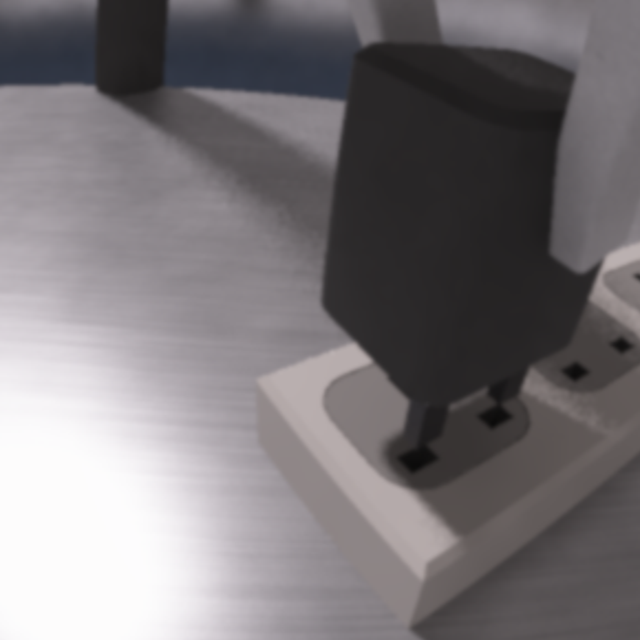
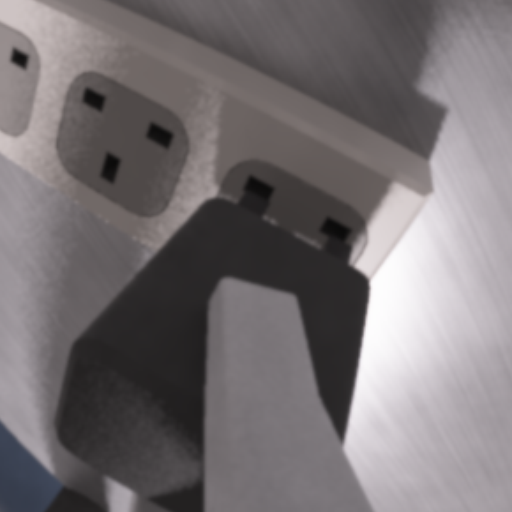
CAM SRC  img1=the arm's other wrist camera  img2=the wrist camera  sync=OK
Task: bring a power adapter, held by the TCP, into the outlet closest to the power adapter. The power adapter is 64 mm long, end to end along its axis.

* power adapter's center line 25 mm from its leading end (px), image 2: [250, 315]
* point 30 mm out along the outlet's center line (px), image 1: [458, 292]
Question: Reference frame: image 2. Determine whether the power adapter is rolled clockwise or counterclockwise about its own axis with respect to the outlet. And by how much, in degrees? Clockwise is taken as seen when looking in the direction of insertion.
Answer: 0°
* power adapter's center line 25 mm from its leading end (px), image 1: [458, 284]
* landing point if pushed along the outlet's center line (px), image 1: [426, 412]
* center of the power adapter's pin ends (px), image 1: [433, 386]
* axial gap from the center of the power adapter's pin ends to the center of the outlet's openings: 8 mm
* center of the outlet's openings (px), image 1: [429, 407]
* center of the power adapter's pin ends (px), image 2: [280, 253]
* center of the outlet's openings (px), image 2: [281, 238]
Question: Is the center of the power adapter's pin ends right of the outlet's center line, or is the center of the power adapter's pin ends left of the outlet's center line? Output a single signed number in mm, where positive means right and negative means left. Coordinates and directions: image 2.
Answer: 1
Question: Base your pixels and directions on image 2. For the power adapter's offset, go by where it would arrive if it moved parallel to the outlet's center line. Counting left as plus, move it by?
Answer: 1 mm
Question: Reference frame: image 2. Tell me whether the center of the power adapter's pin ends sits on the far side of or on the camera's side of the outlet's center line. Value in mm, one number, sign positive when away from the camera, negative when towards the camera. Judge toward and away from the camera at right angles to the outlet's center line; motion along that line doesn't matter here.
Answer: -1
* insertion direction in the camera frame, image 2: [0.33, -0.34, 0.88]
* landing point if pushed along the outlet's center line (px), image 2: [287, 238]
